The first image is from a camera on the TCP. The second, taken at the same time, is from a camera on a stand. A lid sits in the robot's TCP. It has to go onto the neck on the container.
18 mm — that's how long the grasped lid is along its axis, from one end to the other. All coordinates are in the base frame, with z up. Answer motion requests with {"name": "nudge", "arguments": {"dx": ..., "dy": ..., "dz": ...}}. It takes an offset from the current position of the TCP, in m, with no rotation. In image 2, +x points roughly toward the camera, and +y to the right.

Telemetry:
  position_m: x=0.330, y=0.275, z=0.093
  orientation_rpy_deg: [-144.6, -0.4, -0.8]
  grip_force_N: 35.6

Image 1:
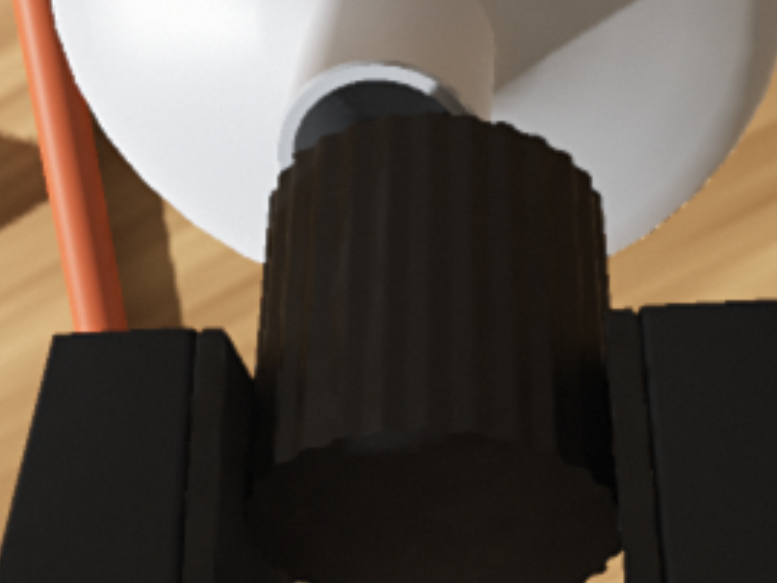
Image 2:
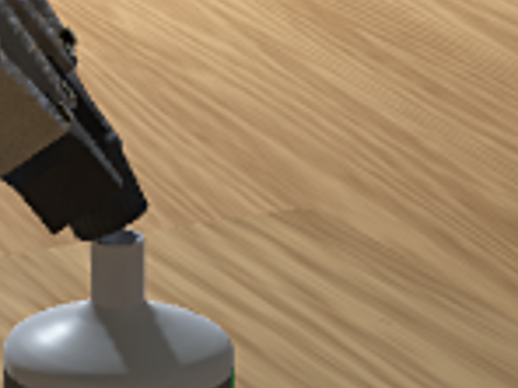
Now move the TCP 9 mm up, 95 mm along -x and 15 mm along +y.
{"name": "nudge", "arguments": {"dx": -0.095, "dy": 0.015, "dz": 0.009}}
